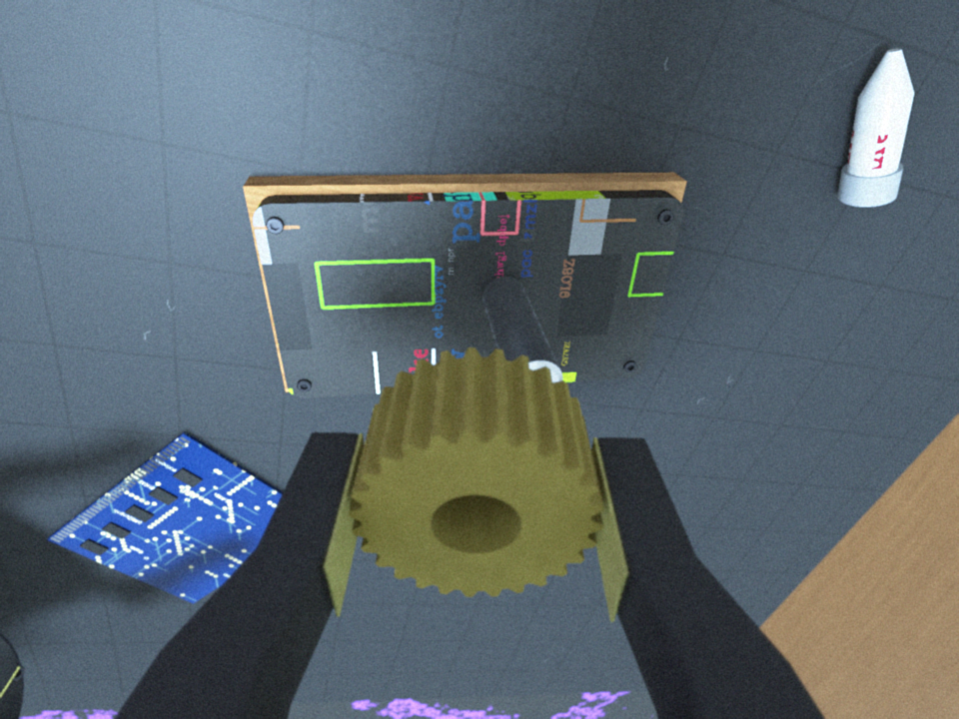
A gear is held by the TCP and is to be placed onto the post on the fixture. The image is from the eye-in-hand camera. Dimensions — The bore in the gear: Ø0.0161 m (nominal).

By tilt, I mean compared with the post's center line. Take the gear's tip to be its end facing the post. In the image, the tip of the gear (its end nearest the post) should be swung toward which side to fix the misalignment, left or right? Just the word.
left
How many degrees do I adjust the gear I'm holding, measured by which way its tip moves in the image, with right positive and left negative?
-8.7°
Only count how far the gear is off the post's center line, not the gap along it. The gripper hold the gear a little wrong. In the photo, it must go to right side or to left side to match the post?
Right side
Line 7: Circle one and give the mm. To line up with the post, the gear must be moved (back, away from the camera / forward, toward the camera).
Back, away from the camera, 4 mm
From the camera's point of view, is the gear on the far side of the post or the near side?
The near side
